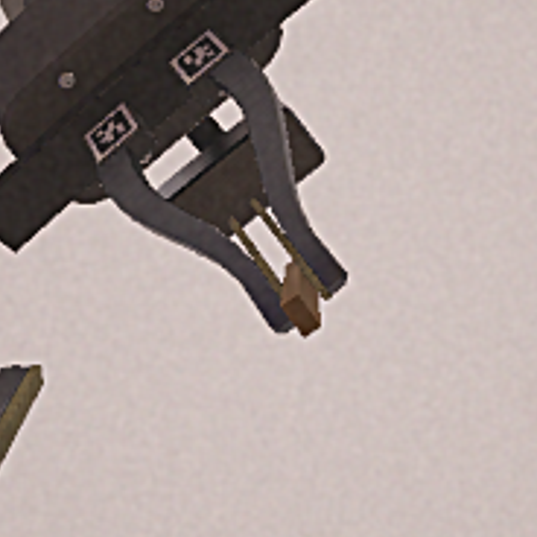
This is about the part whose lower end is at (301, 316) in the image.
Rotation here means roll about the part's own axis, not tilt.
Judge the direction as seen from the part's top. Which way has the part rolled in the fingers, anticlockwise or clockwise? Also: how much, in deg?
Anticlockwise, 5°
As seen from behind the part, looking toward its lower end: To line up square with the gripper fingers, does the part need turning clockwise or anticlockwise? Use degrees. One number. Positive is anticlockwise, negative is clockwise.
-5
